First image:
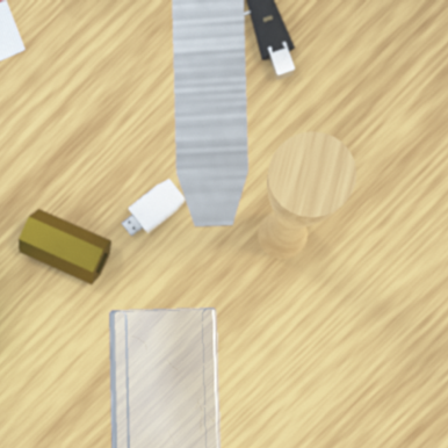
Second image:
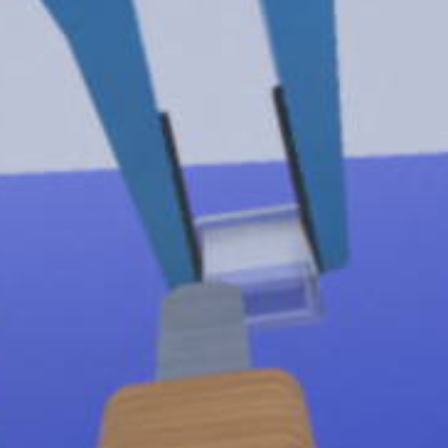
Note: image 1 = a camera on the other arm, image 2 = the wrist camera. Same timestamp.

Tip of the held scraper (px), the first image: (213, 226)
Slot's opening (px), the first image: (163, 309)
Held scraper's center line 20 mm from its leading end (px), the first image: (210, 93)
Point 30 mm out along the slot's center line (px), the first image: (159, 122)
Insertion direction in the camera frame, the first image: [0.02, 1.00, -0.08]
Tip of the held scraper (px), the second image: (201, 286)
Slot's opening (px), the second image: (264, 305)
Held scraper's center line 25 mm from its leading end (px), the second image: (202, 334)
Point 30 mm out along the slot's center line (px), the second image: (276, 368)
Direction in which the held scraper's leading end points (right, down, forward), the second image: [0.03, -0.20, 0.98]
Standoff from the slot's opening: 0.0119 m
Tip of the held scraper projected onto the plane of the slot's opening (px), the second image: (200, 264)
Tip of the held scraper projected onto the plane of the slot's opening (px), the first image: (216, 306)
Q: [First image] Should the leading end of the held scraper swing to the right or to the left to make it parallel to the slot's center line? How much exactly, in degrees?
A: 0°
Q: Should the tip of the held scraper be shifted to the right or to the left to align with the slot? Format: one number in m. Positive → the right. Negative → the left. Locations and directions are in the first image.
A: -0.0079
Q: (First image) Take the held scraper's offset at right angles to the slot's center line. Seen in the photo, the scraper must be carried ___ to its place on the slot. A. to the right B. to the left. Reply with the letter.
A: B
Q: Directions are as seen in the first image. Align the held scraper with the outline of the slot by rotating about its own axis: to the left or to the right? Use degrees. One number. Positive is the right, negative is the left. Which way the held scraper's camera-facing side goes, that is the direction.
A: 1
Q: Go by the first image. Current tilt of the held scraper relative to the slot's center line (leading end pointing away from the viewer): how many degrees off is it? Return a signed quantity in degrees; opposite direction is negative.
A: 1
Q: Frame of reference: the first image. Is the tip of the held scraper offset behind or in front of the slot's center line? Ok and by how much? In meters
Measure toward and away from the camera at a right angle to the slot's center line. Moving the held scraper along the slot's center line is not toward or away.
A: In front, 0.0076 m
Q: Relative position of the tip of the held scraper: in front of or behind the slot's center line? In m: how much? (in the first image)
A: In front, 0.0076 m
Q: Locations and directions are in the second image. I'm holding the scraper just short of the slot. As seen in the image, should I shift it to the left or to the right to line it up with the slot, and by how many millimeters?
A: To the right, 9.2 mm
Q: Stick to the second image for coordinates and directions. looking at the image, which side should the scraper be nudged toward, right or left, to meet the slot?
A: right
